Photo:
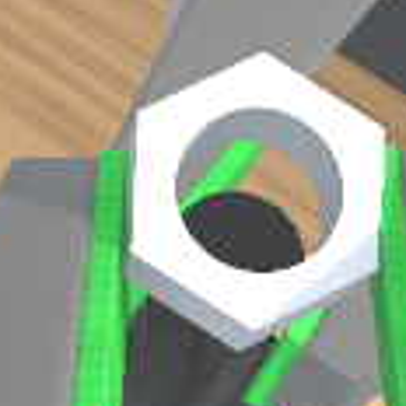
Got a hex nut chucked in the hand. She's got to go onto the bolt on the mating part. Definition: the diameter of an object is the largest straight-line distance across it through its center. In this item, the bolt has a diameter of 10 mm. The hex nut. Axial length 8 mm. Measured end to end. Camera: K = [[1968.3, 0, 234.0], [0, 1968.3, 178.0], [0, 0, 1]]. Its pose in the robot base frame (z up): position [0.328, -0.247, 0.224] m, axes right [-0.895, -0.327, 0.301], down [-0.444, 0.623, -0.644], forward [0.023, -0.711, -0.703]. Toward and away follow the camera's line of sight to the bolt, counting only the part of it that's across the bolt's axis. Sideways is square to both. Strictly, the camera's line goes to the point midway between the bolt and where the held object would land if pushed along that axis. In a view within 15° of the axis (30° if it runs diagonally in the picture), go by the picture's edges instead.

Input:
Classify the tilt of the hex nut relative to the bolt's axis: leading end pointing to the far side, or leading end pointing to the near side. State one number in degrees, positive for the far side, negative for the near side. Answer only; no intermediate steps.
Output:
6
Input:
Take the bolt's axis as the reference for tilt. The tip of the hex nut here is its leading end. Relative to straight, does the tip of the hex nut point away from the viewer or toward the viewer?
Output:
away
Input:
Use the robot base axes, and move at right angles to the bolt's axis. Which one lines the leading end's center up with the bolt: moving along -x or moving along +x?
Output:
-x
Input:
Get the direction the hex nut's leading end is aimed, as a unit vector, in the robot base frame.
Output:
[0.03, -0.49, -0.87]
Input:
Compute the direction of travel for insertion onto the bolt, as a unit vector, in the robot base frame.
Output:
[0.00, -0.40, -0.92]
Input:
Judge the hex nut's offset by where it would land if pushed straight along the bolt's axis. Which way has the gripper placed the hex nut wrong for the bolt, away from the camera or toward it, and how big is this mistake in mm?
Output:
Away from the camera, 1.5 mm.
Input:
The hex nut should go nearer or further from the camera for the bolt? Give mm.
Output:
Nearer, 1.5 mm.
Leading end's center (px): (242, 218)
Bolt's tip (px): (236, 254)
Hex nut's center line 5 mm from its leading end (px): (252, 201)
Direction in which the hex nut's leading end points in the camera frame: [-0.13, 0.24, 0.96]
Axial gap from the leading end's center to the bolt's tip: 2.9 mm
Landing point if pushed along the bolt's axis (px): (235, 231)
